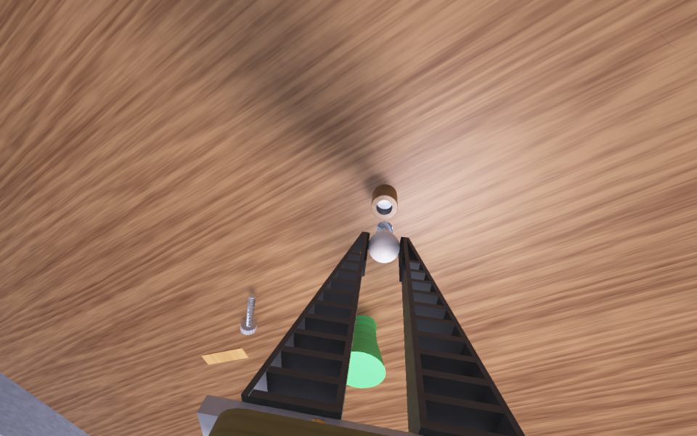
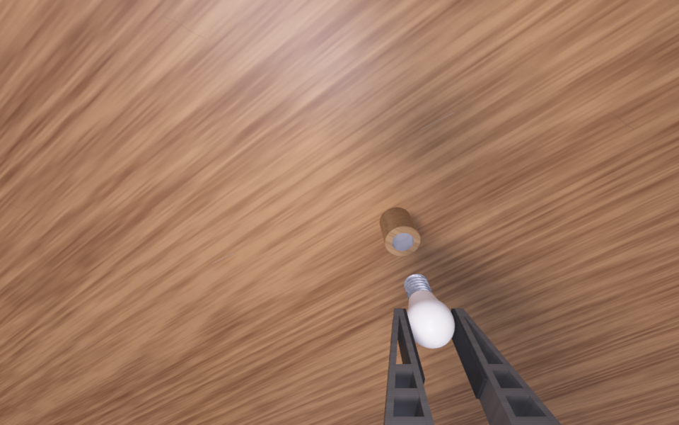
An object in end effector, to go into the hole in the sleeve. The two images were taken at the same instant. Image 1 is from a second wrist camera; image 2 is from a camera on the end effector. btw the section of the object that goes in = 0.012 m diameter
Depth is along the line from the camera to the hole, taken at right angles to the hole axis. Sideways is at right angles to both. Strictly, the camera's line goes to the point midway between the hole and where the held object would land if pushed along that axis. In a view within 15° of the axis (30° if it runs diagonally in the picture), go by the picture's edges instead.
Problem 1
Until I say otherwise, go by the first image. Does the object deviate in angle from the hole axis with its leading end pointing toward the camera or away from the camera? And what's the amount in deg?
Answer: 0 deg

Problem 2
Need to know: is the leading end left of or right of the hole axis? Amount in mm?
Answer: Right, 0.9 mm

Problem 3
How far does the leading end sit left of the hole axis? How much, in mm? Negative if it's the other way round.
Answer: -0.9
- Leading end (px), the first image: [384, 228]
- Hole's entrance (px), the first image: [384, 207]
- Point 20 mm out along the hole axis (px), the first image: [383, 218]
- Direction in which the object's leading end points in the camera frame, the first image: [0.13, -0.44, 0.89]
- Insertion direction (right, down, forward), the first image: [0.13, -0.44, 0.89]
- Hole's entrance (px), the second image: [402, 242]
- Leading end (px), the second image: [415, 282]
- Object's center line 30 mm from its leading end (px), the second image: [432, 332]
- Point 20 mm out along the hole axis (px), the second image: [410, 262]
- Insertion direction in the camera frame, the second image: [0.00, -0.46, 0.89]
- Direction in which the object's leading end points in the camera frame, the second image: [0.00, -0.46, 0.89]
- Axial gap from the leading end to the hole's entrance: 36.4 mm
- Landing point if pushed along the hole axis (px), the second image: [401, 242]
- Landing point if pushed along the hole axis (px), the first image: [385, 207]
